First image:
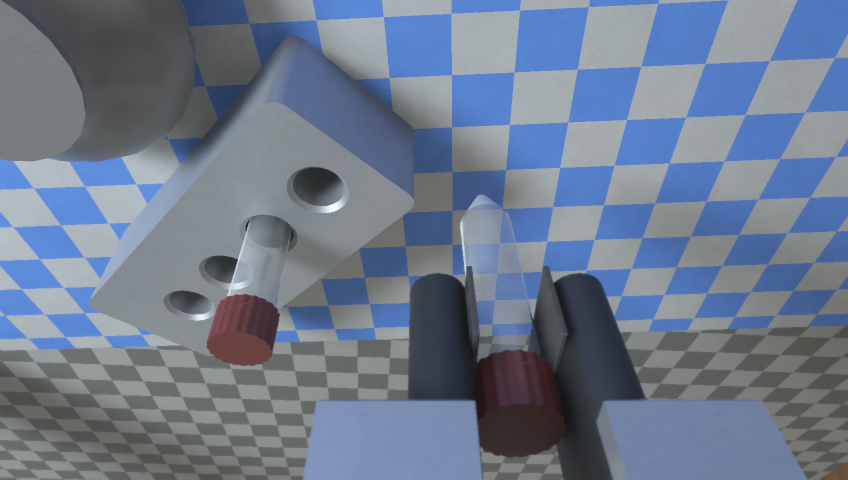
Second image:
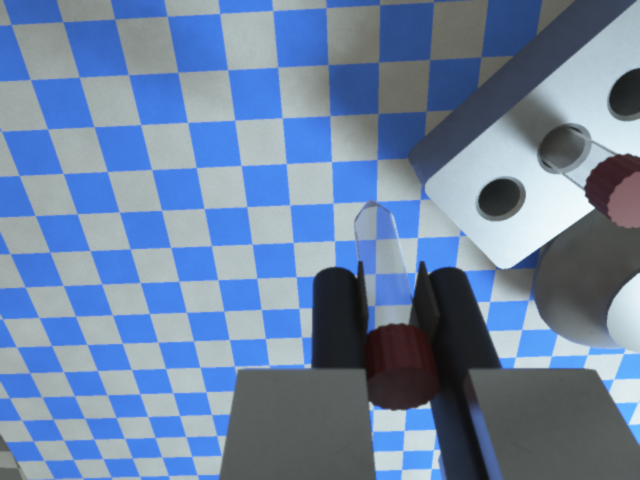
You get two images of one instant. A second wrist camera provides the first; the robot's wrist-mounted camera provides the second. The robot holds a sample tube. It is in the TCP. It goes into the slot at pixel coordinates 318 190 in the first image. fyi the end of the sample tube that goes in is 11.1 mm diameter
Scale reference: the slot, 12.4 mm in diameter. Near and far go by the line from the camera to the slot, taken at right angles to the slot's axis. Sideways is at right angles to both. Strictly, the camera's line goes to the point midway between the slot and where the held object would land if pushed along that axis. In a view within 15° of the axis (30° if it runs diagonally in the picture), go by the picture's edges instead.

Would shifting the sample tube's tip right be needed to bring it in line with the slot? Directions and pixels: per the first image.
no

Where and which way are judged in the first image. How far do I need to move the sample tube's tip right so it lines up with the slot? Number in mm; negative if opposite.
-38.7

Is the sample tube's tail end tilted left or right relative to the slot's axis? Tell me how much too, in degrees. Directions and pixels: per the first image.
left, 1°

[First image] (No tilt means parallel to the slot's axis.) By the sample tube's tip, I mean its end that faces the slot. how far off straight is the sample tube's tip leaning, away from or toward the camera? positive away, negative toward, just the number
+9°

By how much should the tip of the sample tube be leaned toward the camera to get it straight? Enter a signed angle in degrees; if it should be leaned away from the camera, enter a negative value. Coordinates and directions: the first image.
9°
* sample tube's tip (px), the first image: [481, 199]
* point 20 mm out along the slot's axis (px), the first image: [306, 253]
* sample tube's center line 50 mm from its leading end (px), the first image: [508, 369]
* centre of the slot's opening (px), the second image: [500, 199]
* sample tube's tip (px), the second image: [370, 203]
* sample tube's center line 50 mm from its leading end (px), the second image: [393, 339]
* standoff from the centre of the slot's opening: 3.2 mm
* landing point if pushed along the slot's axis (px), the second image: [369, 199]
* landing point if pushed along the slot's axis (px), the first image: [480, 190]

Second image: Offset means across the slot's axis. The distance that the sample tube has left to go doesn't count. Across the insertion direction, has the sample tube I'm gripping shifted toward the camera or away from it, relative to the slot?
It has shifted toward the camera.

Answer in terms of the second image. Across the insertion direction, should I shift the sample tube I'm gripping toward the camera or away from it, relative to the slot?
I should shift it away from the camera.
